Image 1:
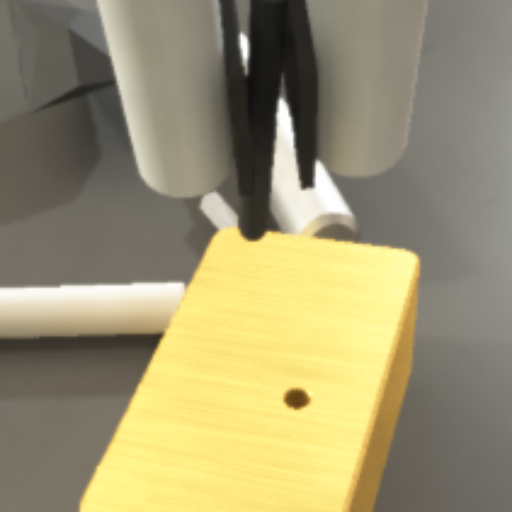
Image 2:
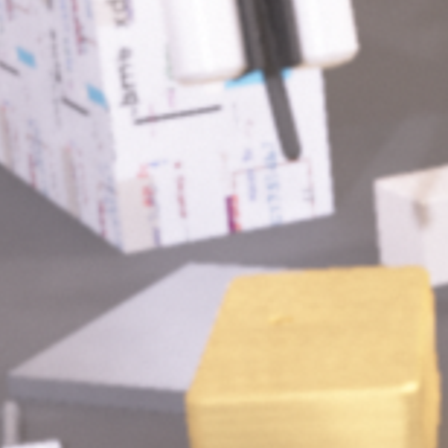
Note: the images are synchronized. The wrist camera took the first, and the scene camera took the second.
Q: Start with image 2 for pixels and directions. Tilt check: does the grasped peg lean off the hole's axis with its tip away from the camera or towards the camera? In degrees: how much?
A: towards, 3°

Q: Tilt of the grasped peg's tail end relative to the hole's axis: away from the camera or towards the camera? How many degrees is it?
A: away, 3°

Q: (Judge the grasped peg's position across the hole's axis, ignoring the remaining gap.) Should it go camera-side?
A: No.

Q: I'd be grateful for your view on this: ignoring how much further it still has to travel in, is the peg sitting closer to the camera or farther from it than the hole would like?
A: closer

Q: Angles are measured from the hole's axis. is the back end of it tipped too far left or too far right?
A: left

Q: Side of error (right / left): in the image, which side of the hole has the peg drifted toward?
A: Right

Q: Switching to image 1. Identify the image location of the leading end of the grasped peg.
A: (252, 237)

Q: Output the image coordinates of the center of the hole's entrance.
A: (297, 398)

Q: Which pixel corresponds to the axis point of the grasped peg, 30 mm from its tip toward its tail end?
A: (265, 58)

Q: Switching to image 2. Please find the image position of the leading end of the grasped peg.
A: (294, 161)

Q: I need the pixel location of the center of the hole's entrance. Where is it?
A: (281, 319)

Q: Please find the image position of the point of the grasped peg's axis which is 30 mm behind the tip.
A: (259, 22)

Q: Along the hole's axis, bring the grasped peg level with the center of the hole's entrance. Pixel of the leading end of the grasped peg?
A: (309, 318)

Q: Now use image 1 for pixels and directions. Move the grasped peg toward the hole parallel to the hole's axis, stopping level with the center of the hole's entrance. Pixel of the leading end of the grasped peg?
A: (267, 390)

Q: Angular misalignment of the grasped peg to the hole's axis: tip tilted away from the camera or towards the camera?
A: away

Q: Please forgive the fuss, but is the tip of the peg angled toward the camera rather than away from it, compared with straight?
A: No

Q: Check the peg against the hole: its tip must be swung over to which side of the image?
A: Right

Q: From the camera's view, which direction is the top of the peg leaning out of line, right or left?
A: Right

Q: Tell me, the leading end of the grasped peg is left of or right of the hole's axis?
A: left

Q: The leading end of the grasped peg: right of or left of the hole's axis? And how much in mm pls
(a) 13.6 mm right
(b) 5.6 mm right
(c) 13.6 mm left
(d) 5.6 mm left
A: d
